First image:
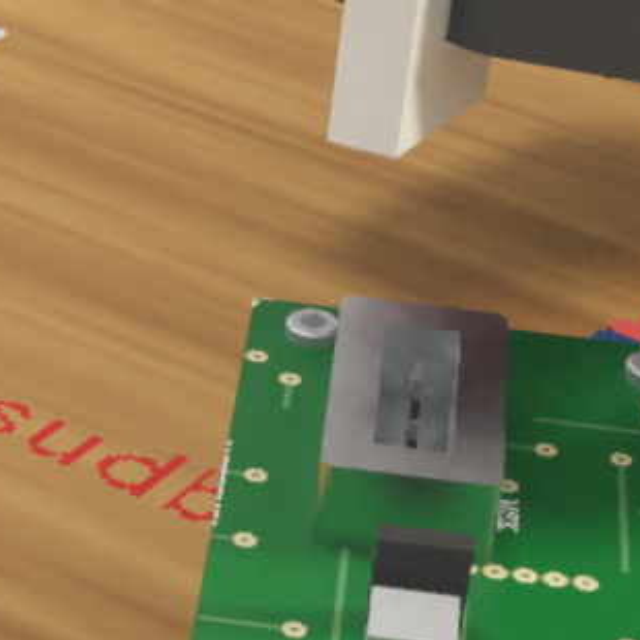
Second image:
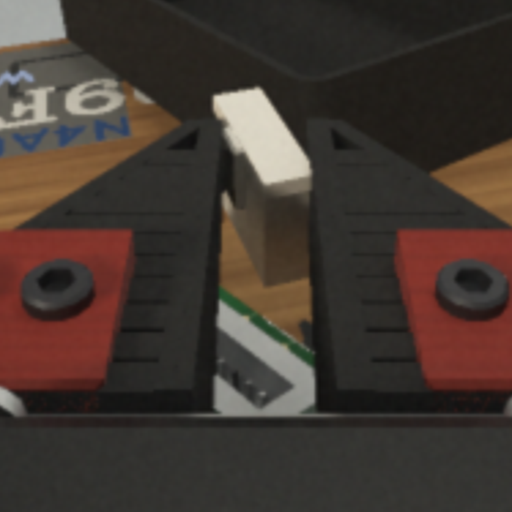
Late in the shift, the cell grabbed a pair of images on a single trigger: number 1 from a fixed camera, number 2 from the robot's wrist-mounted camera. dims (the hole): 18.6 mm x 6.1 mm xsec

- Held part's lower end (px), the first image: (408, 121)
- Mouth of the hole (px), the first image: (418, 385)
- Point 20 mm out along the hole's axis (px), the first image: (453, 155)
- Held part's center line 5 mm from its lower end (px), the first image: (417, 57)
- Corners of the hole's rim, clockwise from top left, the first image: (385, 322), (460, 331), (453, 453), (373, 443)
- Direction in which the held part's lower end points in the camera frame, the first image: [-0.09, 0.87, 0.48]
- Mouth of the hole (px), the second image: (233, 362)
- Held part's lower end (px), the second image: (262, 238)
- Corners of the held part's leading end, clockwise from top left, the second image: (220, 201), (260, 193), (309, 280), (264, 290)
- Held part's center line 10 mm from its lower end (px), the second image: (262, 172)
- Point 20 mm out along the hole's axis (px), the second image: (219, 239)
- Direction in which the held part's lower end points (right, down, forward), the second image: [0.00, 0.85, 0.53]
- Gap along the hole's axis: 20.3 mm
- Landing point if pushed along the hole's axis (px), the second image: (273, 364)
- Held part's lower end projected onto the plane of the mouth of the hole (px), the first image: (375, 353)

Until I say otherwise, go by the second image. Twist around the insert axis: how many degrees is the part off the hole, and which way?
21°, clockwise

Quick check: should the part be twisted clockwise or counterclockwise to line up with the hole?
counterclockwise

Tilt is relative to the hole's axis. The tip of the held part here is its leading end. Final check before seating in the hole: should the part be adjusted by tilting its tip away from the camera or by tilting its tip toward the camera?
It should be adjusted by tilting its tip 6° toward the camera.

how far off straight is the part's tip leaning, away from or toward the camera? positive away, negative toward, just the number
+6°

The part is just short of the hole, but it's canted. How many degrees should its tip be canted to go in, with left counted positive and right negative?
-4°

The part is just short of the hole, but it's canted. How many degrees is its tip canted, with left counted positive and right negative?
+4°

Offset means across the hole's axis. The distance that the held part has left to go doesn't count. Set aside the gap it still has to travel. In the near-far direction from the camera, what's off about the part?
It's too near the camera.

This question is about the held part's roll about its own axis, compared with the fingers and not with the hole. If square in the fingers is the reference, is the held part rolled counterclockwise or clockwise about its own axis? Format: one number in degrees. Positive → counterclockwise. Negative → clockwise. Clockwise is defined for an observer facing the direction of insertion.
19

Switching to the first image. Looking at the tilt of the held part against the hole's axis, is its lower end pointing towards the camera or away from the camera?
Towards

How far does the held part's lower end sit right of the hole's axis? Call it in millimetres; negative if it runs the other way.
-3.7

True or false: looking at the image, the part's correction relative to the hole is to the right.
True
